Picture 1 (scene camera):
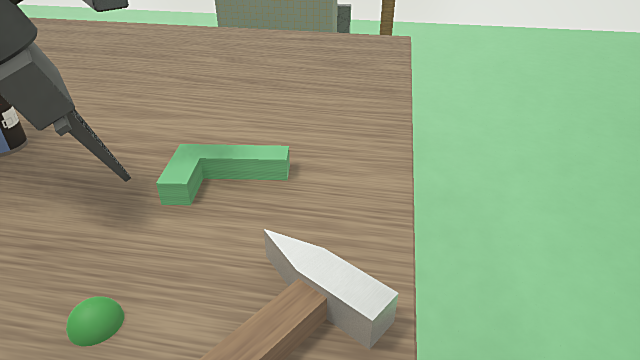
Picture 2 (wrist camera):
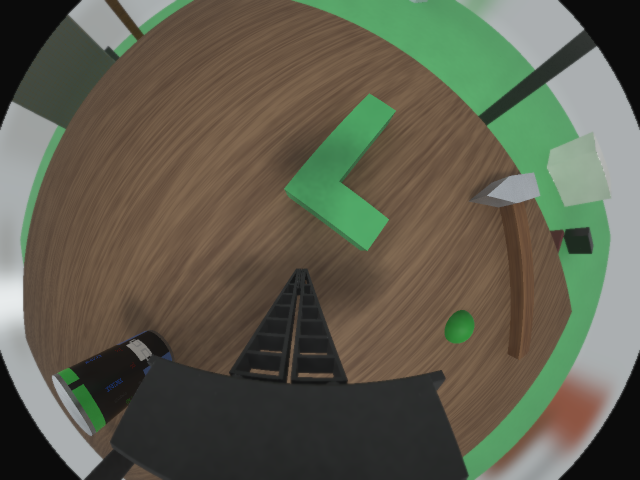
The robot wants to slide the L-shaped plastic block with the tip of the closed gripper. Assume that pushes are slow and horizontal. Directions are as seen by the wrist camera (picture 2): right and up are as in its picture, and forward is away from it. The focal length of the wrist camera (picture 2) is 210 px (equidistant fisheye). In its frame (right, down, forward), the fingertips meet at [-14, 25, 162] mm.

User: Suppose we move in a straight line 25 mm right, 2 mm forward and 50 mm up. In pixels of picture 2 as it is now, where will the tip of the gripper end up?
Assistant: [333, 207]

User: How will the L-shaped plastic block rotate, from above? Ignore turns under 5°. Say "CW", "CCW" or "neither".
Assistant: neither
